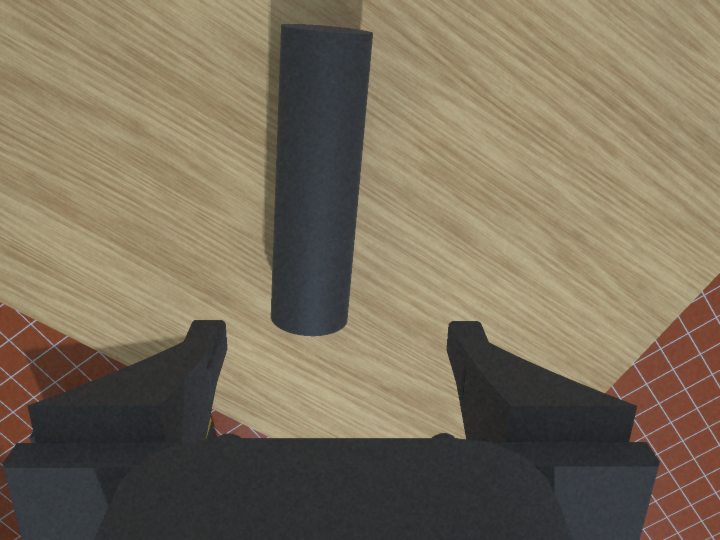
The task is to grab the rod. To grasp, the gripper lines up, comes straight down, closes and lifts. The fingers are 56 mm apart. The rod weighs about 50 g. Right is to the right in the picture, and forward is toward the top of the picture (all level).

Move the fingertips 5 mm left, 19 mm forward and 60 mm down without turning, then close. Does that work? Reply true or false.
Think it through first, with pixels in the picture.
Open fingertips: [235, 194] and [407, 196]
Their height above the table: 13 mm
Way in: clear.
The fingers overlap it by 14 mm from their tips.
Width at the pads: 27 mm
Once gripped, the pads press on it about 5° from head-on.
Weight: about 50 g
Center of mass: [317, 185], 3 mm horizontally from the middle of where it's gripped
The pads can hold that.
Answer: true
